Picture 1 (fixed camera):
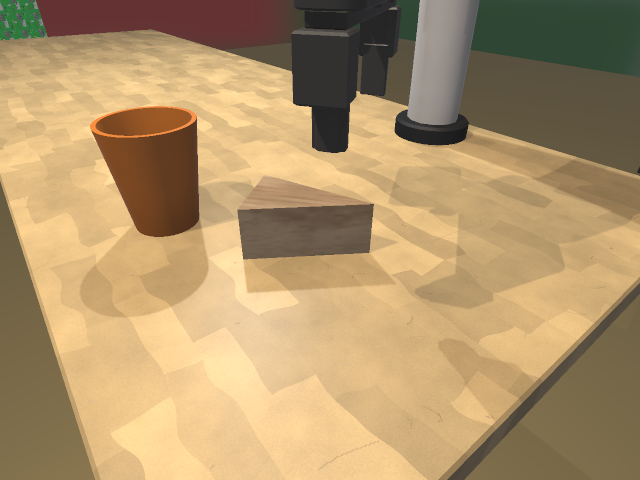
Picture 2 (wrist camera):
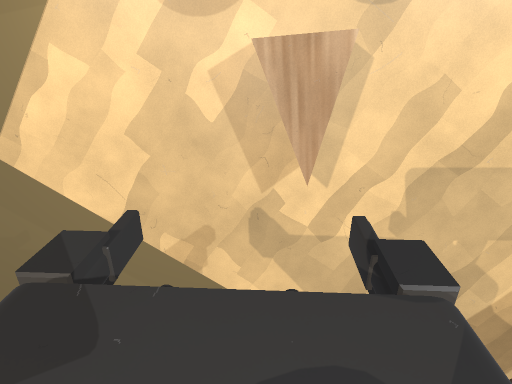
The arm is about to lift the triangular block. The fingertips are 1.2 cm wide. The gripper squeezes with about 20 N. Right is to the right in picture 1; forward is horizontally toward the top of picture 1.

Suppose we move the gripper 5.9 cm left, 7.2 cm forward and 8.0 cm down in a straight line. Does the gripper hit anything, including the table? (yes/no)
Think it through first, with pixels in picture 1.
Path of the gripper's tip: [355, 116] to [268, 190]
Height above the table: 11.1 cm to 3.0 cm
After 10.8 cm, a finger hits the triangular block at [239, 209].
Answer: yes
